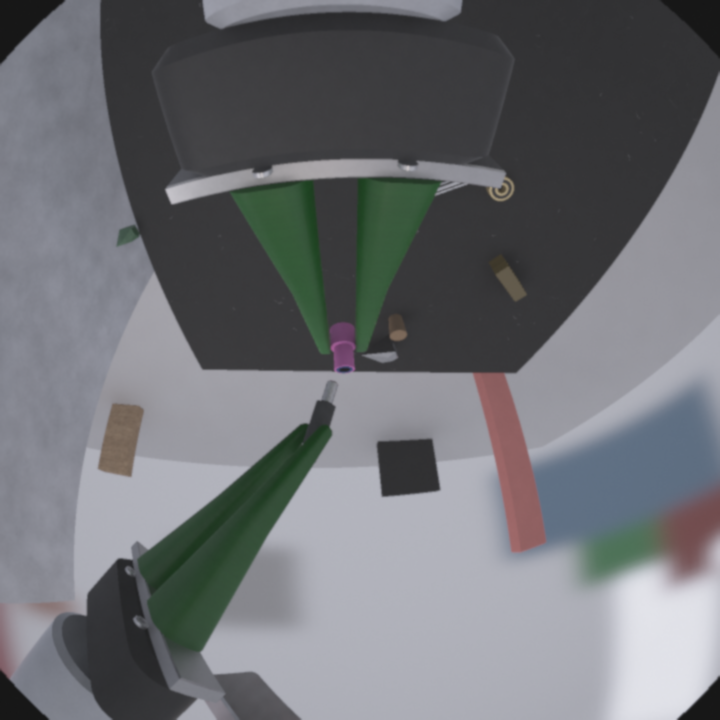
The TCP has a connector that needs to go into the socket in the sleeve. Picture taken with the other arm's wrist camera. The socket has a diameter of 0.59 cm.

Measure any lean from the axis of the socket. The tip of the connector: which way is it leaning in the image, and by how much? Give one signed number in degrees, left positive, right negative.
-19°

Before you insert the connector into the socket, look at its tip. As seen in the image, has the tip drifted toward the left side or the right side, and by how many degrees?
The right side, 19 degrees

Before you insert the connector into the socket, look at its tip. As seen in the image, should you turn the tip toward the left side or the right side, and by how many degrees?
The left side, 19 degrees

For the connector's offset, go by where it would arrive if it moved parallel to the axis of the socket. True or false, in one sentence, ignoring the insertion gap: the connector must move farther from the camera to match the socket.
True, it must move farther from the camera.

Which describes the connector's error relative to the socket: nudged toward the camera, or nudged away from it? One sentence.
It's nudged toward the camera.

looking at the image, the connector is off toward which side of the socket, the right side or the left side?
the left side
